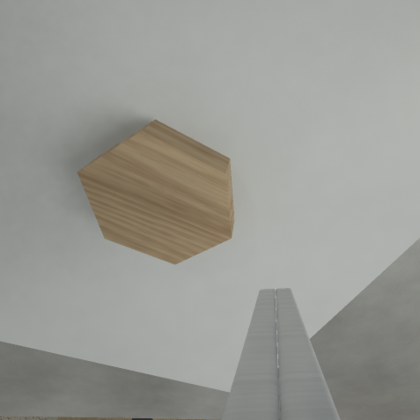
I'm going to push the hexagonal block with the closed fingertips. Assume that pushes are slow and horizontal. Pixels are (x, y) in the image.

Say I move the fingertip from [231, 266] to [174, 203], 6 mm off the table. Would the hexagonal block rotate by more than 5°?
No.
